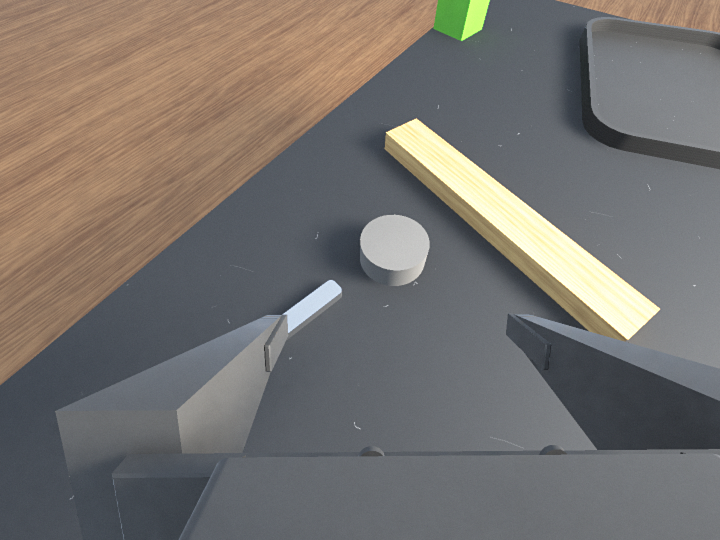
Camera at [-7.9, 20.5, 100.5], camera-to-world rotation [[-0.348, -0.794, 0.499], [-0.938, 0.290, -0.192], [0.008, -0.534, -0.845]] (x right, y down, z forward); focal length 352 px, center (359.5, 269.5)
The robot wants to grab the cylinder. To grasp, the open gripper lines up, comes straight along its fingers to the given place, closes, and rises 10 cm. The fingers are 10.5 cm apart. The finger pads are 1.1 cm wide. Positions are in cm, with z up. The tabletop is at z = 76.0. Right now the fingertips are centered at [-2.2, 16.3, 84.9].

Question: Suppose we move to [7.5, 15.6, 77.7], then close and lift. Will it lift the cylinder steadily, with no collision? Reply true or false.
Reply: false
